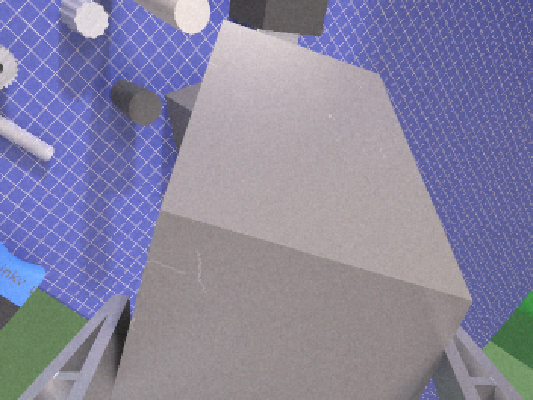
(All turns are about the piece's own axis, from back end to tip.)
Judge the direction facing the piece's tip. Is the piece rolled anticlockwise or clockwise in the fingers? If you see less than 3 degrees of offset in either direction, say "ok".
anticlockwise
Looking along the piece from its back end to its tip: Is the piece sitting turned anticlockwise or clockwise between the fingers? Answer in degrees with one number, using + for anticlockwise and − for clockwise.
-17
